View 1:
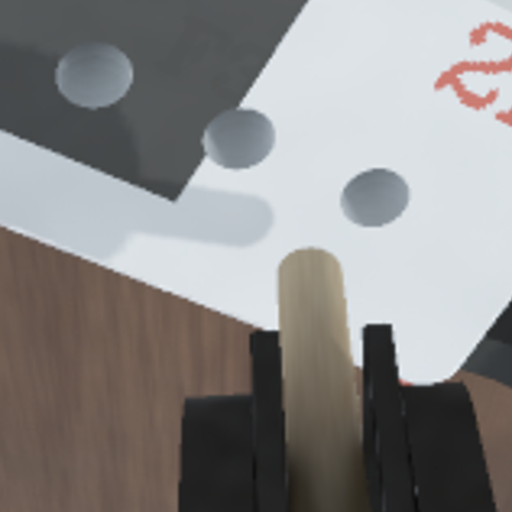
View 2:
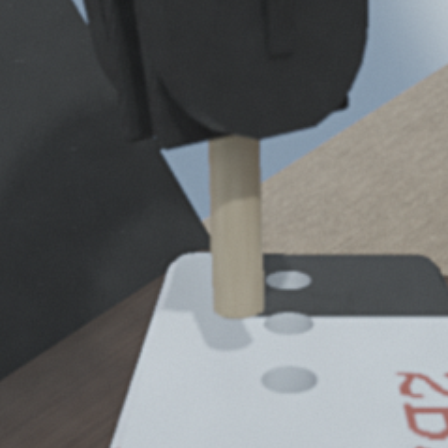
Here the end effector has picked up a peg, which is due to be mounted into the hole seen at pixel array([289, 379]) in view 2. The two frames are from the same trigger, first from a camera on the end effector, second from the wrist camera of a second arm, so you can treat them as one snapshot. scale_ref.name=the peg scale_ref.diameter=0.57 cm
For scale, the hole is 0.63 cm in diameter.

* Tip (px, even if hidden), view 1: (309, 271)
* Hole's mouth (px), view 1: (375, 198)
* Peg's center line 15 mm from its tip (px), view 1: (319, 390)
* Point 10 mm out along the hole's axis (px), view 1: (397, 269)
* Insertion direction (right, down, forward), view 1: [-0.14, -0.40, 0.91]
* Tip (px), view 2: (238, 312)
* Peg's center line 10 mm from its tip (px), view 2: (236, 226)
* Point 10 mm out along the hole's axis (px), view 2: (290, 296)
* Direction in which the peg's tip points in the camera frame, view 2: [0.01, 0.98, 0.21]
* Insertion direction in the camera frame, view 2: [-0.01, 0.95, 0.31]
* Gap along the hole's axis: 6.0 mm
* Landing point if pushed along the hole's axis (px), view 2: (239, 360)
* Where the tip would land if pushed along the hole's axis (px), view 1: (299, 228)
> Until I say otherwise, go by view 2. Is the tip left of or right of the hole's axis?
Left
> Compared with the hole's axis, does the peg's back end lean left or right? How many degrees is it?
1° left
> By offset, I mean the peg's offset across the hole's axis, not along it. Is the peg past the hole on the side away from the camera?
Yes
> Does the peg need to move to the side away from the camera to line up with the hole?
No
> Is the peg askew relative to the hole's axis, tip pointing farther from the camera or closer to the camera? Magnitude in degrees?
6° closer
